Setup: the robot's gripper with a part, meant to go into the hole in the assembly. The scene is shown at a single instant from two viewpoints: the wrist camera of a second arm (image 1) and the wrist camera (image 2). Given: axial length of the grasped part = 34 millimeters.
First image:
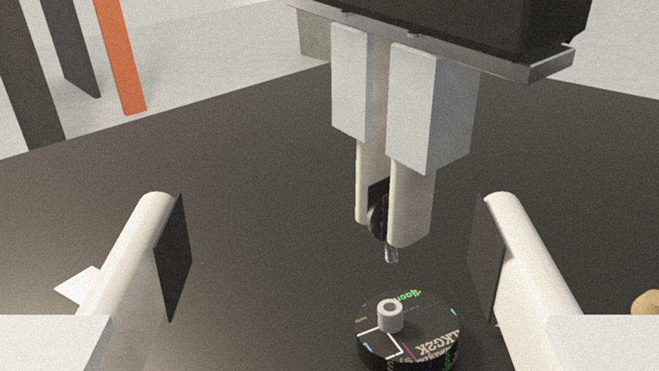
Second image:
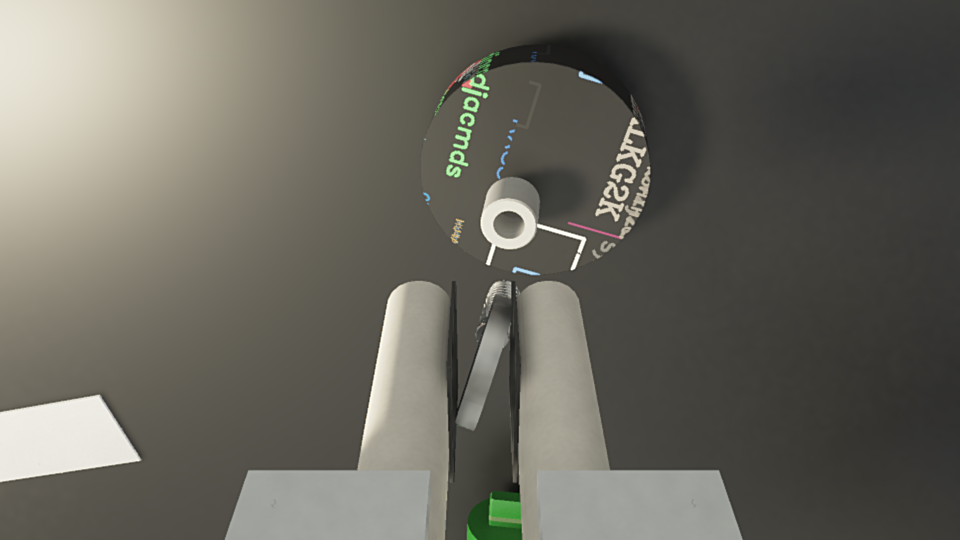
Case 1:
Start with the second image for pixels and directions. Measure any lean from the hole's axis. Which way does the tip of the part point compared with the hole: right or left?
Right
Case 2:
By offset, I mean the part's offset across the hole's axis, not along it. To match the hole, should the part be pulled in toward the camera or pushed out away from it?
Pushed out
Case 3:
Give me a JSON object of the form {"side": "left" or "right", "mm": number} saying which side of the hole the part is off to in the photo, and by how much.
{"side": "right", "mm": 1.5}
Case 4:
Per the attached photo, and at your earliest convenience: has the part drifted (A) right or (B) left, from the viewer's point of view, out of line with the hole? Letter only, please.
A
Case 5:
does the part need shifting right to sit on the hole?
no
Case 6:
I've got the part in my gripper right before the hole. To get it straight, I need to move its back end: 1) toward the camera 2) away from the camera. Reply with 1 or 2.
2
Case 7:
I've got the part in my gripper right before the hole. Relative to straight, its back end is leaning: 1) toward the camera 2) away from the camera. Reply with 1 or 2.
1
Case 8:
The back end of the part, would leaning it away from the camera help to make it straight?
Yes
